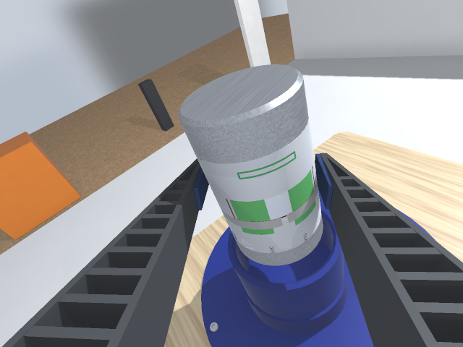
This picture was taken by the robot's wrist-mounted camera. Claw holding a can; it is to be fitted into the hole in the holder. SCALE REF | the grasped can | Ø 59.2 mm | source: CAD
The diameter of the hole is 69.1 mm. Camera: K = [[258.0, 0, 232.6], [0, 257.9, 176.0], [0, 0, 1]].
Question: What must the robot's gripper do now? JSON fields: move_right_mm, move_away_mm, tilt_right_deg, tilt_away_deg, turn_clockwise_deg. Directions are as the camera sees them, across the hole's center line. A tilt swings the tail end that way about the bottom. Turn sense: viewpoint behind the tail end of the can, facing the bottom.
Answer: {"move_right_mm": 0.8, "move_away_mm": 1.3, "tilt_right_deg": 0, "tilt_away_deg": 0, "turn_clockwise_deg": 0}
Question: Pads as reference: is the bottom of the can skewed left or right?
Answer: Right
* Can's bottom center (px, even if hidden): x=277, y=228
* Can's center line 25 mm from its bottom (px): x=270, y=203
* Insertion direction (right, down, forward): [0.29, 0.75, 0.59]
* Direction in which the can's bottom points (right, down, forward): [0.29, 0.75, 0.59]
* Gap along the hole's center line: 9.9 mm
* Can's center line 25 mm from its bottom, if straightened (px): x=270, y=203
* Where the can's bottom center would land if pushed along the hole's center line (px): x=280, y=237
